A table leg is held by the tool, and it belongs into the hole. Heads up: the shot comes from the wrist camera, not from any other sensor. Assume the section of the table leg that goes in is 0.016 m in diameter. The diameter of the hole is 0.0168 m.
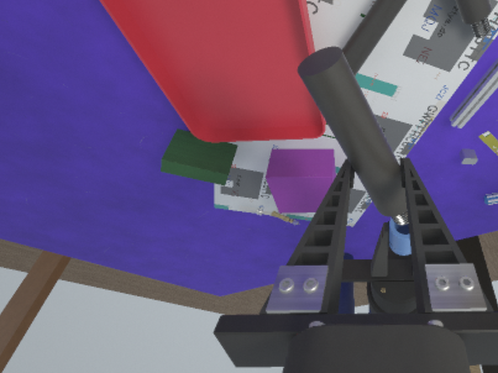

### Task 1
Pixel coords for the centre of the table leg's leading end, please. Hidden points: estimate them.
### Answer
[403, 215]
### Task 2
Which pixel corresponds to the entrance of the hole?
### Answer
[405, 223]
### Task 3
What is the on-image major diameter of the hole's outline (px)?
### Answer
23 px
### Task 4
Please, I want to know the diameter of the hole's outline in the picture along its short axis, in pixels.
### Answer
20 px
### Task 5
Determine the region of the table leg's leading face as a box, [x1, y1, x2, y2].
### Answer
[393, 207, 413, 224]
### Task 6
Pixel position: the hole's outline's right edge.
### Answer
[416, 225]
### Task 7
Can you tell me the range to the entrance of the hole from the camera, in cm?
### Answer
22.8 cm
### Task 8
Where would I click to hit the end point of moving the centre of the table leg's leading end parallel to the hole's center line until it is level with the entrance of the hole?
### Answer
[402, 222]
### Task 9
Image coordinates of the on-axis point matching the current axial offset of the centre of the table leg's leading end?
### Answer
[406, 217]
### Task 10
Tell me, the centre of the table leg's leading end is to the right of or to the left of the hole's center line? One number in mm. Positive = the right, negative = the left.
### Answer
-2
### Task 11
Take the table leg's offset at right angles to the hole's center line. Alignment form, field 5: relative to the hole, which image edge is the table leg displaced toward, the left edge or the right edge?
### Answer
Left edge
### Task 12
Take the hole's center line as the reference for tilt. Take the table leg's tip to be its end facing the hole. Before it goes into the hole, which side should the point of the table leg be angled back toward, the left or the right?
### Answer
It should be angled back toward the left.
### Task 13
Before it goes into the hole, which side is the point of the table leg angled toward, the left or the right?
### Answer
It's angled toward the right.
